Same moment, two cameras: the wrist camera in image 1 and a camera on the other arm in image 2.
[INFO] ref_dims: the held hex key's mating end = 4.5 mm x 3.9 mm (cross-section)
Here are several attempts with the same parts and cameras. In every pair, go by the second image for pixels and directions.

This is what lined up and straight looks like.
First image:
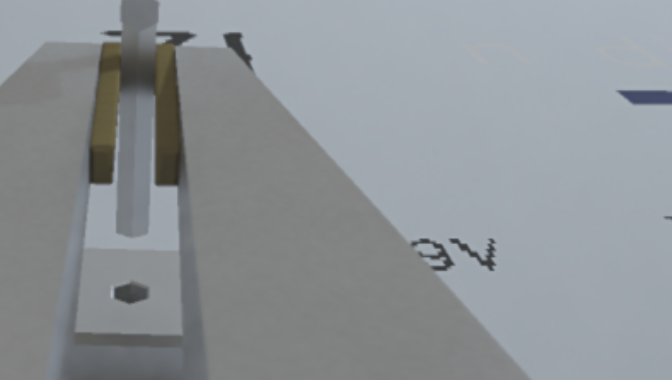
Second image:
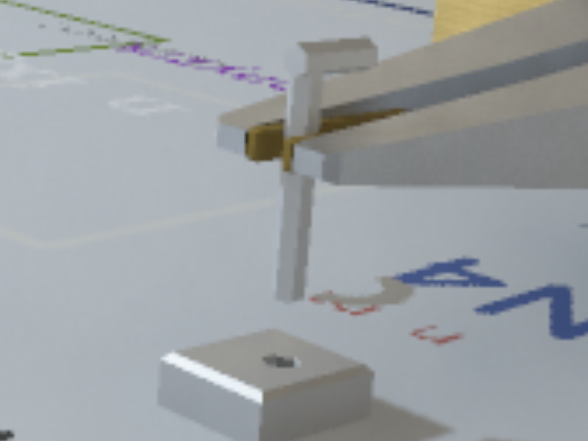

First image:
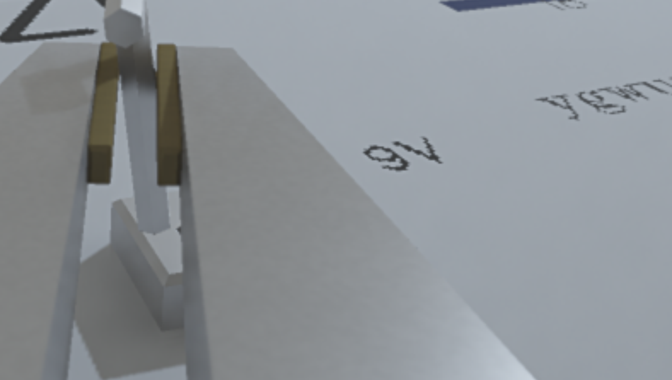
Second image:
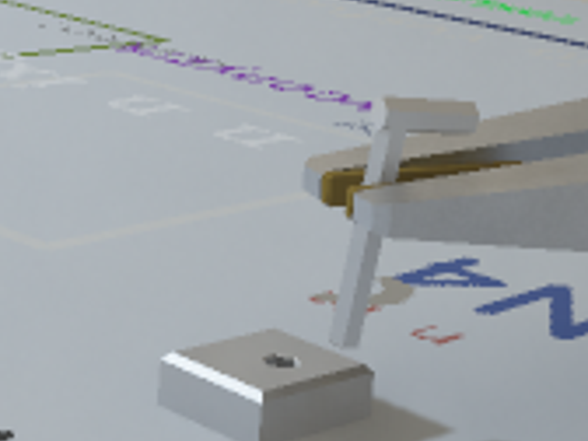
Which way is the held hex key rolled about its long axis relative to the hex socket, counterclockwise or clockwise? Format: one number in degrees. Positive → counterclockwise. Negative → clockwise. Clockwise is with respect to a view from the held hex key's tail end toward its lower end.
-21

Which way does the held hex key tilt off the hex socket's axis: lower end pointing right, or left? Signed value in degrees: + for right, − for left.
-7

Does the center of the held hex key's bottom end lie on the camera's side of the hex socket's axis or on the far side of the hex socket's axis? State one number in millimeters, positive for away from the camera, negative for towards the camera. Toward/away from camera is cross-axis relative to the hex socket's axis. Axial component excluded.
-1.9
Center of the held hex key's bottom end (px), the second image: (343, 342)
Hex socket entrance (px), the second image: (281, 361)
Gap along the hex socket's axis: 3.8 mm

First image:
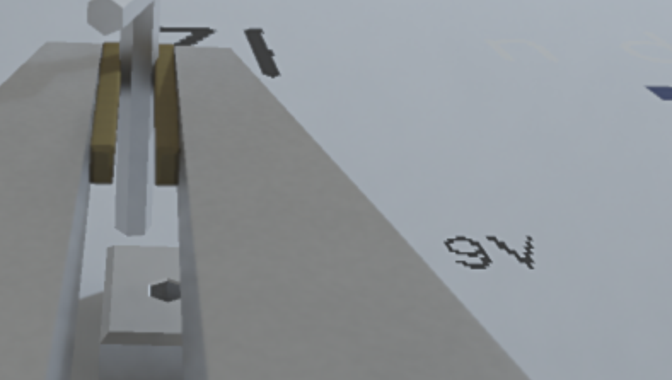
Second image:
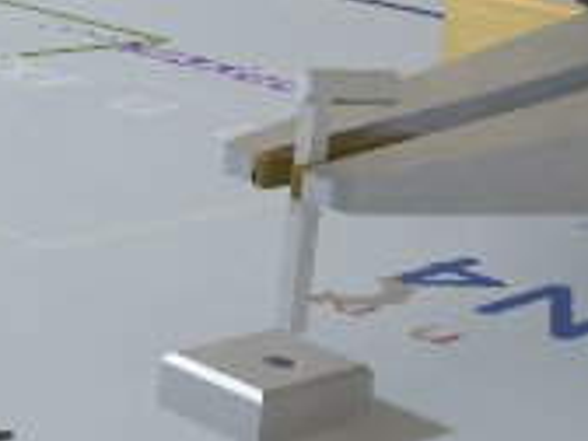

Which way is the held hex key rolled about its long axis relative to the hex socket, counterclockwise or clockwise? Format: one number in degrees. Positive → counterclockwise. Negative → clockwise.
-19

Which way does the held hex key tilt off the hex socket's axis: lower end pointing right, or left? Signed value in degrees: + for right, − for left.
-2

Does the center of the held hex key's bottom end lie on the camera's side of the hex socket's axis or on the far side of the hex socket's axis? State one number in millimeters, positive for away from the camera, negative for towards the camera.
-5.5
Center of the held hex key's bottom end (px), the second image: (290, 329)
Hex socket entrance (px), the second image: (281, 361)
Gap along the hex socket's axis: 6.0 mm

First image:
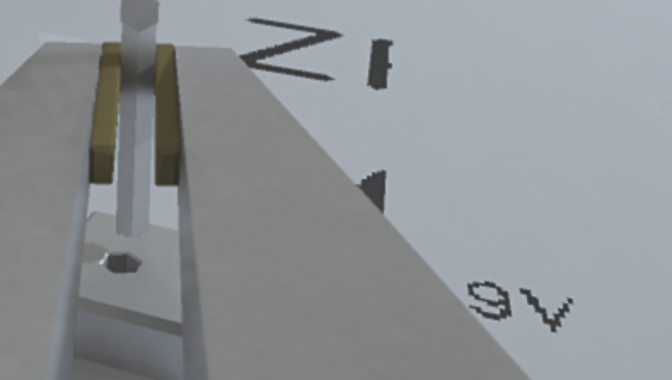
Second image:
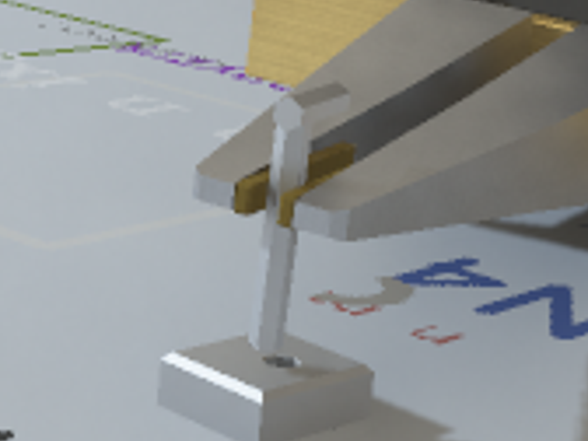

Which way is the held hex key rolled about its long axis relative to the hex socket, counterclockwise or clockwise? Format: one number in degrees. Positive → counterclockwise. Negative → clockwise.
17

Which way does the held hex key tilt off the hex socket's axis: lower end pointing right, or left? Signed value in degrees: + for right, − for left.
-3

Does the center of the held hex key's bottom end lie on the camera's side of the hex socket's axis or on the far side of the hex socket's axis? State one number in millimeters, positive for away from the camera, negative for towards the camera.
-2.3
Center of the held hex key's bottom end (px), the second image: (264, 346)
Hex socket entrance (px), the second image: (281, 361)
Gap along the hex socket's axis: 2.5 mm

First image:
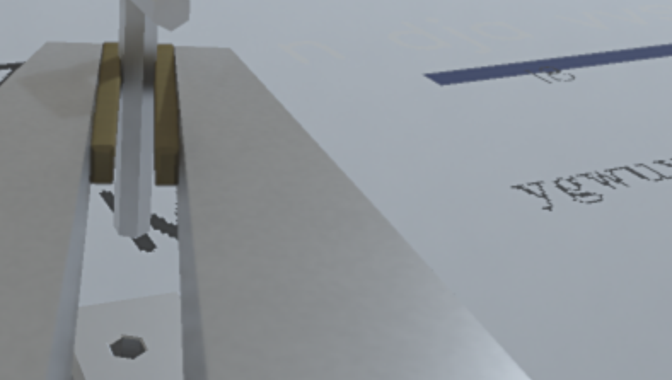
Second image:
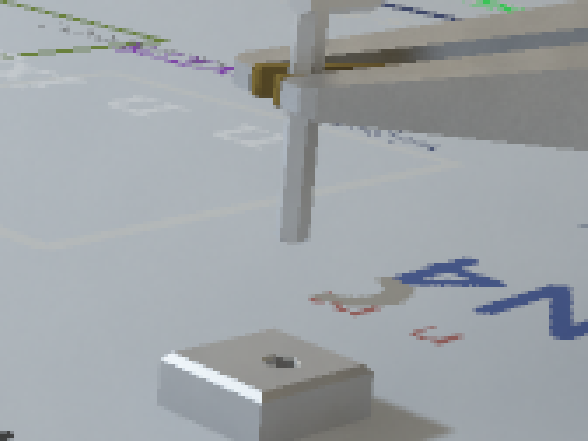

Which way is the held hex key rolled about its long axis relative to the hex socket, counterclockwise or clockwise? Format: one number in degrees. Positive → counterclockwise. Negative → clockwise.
0

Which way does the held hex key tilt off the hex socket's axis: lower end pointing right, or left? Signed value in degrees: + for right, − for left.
0

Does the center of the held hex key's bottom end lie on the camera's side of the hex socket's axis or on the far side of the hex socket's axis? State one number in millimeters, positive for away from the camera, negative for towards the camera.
0.0
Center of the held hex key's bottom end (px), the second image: (292, 239)
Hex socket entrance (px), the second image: (281, 361)
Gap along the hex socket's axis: 16.1 mm

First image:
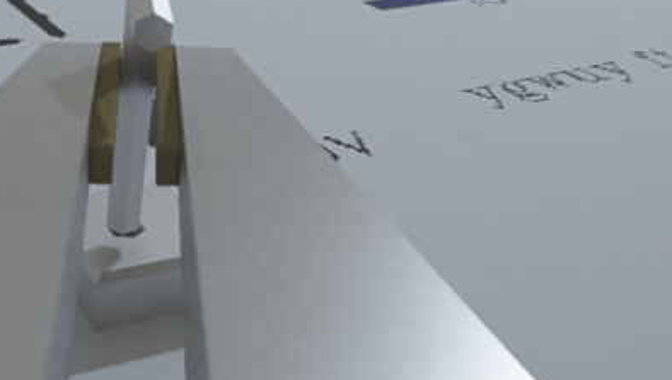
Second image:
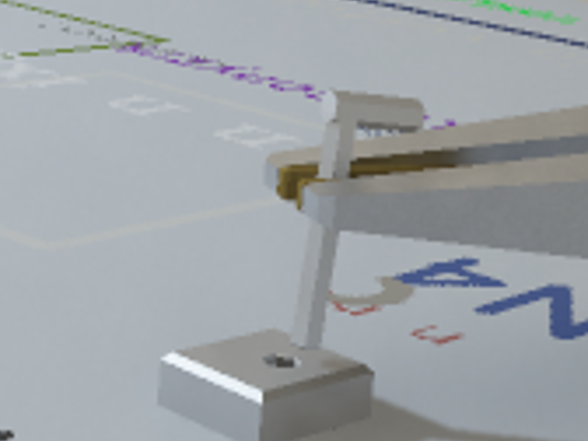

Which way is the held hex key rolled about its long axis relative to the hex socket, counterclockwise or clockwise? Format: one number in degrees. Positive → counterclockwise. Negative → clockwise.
-19

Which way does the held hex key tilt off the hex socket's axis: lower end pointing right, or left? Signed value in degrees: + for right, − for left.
-4

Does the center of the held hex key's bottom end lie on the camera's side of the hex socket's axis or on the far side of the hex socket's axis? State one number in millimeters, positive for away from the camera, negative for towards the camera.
0.8
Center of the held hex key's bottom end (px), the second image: (305, 345)
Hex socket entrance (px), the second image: (281, 361)
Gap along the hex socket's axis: 2.1 mm
